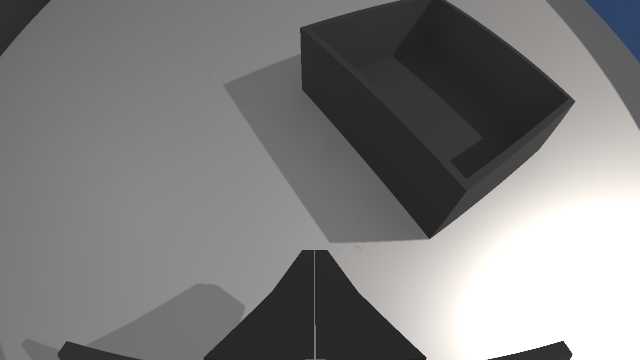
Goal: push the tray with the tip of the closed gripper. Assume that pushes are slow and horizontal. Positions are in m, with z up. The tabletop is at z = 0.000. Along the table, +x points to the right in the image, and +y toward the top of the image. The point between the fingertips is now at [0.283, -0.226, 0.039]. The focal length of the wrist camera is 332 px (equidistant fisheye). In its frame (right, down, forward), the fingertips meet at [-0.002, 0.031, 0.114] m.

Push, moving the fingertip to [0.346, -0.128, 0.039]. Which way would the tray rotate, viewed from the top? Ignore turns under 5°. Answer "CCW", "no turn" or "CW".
no turn
